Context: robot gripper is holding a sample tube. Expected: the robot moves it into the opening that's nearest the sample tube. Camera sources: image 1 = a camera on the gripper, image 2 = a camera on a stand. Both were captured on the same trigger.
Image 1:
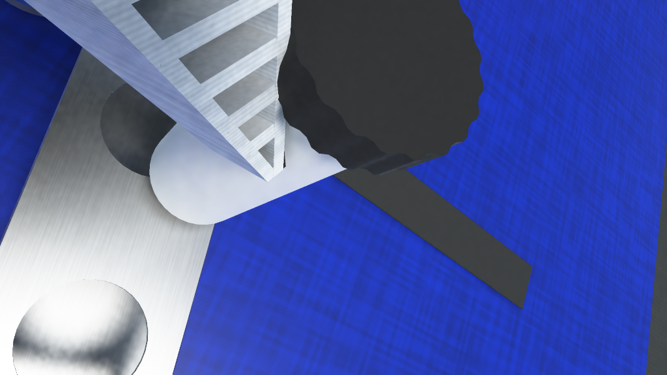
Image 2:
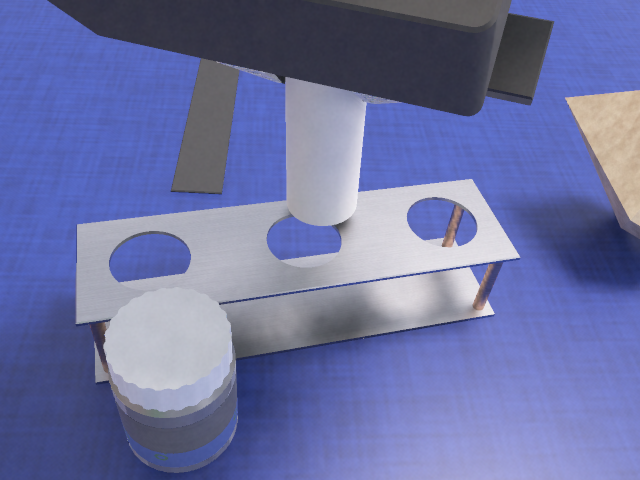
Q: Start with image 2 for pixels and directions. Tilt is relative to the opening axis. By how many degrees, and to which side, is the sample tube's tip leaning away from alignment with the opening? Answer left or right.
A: 3 degrees, right
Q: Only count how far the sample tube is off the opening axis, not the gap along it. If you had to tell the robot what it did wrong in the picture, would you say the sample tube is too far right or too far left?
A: I'd say it's too far right.
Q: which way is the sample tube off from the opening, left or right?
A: right
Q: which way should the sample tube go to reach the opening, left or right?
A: left
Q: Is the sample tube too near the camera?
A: No
